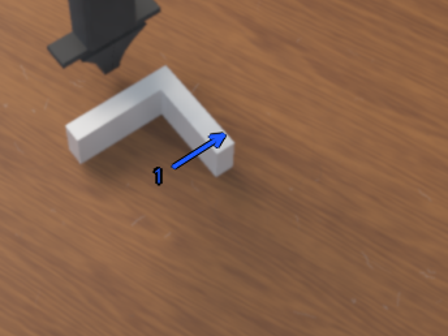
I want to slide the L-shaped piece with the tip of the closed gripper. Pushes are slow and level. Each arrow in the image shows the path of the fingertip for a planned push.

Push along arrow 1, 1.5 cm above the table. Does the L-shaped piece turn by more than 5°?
Yes
